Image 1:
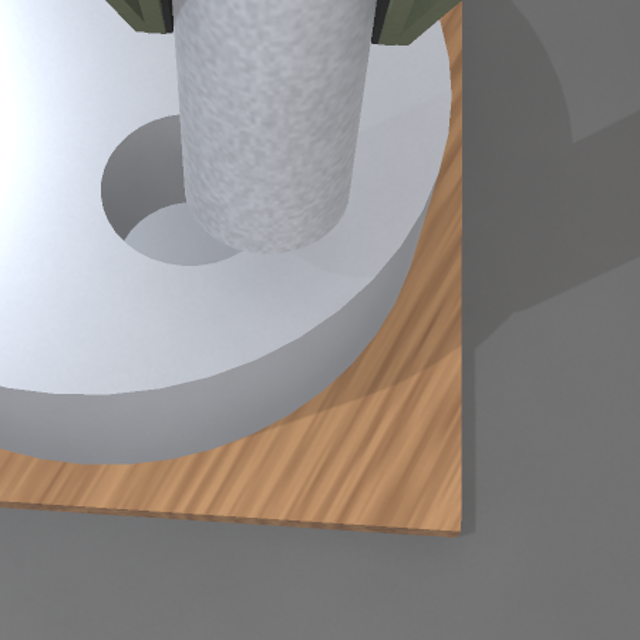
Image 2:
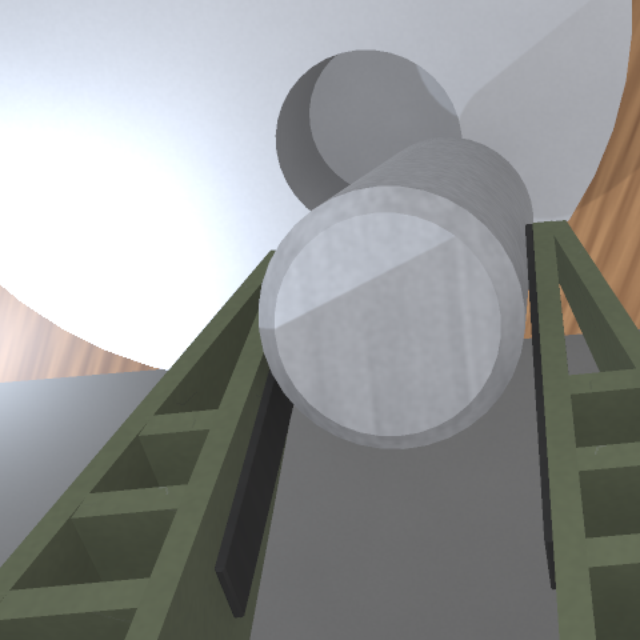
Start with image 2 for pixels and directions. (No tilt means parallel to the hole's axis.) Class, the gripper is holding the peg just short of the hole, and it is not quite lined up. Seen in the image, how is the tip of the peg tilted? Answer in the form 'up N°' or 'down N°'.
down 6°
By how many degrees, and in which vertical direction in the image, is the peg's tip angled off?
6° down
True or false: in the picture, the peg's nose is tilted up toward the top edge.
False
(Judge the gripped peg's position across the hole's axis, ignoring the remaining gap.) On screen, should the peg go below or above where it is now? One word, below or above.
above
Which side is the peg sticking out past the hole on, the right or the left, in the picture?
right
